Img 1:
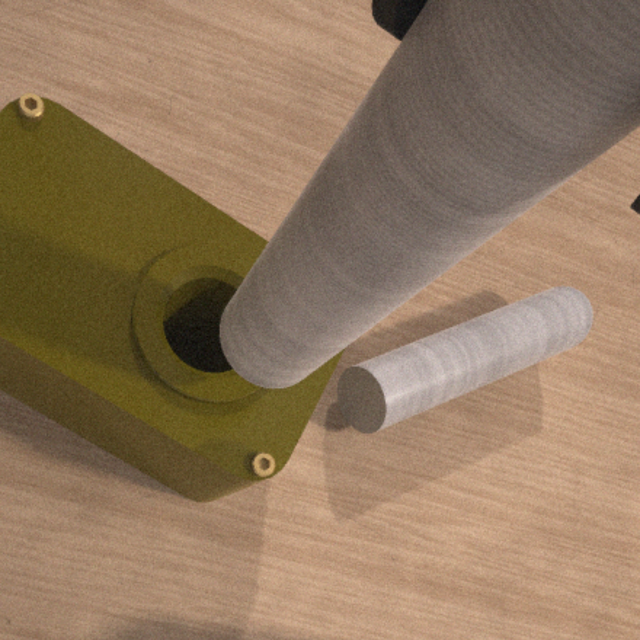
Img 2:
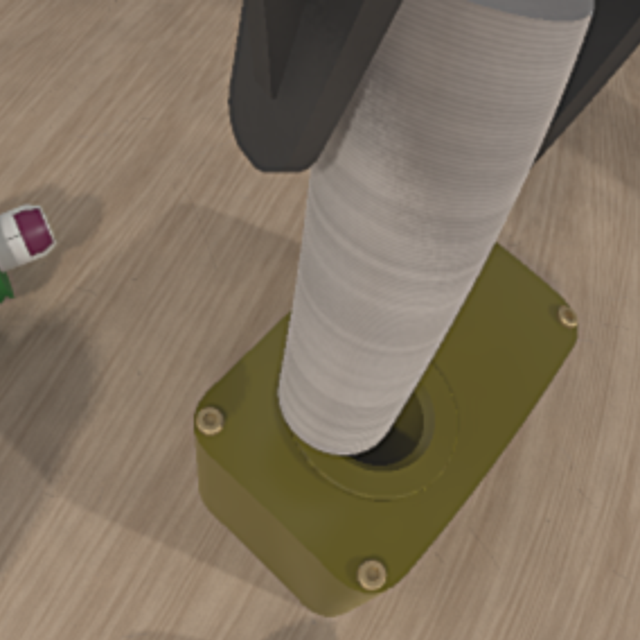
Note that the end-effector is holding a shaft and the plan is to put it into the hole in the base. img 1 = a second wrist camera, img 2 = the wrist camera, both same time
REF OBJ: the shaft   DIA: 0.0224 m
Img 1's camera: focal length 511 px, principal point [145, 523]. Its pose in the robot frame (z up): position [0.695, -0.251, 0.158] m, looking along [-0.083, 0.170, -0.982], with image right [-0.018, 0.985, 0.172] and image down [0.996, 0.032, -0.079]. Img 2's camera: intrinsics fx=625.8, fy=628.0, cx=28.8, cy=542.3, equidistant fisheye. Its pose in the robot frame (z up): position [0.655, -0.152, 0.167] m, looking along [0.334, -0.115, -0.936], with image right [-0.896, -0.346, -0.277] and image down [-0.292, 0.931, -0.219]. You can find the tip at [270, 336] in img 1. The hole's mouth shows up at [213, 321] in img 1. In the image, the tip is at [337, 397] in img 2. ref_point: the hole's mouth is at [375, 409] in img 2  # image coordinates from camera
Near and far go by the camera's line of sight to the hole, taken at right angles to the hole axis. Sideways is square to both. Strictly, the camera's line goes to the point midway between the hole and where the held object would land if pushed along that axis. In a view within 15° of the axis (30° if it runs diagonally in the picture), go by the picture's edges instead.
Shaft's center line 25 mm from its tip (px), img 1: [335, 268]
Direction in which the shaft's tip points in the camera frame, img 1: [-0.17, 0.08, 0.98]
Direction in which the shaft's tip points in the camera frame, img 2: [0.28, 0.22, 0.94]
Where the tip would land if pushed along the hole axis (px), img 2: [324, 428]
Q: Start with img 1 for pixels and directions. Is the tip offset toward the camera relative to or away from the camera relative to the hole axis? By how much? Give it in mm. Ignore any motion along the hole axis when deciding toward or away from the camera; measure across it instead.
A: Toward, 3 mm
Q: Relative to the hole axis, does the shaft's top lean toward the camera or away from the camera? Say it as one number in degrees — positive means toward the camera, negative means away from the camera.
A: 0
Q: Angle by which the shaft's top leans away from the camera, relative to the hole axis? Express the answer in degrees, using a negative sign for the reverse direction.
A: 0
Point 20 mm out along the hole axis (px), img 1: [244, 274]
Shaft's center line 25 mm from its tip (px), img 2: [363, 325]
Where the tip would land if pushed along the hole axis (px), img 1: [244, 364]
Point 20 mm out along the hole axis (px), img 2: [398, 363]
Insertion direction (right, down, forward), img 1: [-0.17, 0.08, 0.98]
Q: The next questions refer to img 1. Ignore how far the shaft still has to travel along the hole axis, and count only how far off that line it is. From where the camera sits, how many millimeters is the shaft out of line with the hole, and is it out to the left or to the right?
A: 12 mm, to the right
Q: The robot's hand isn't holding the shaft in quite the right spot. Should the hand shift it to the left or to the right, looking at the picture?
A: It should shift it to the left.
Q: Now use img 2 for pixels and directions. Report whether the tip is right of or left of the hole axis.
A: Left
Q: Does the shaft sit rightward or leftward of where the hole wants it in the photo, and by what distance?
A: Leftward, 8 mm
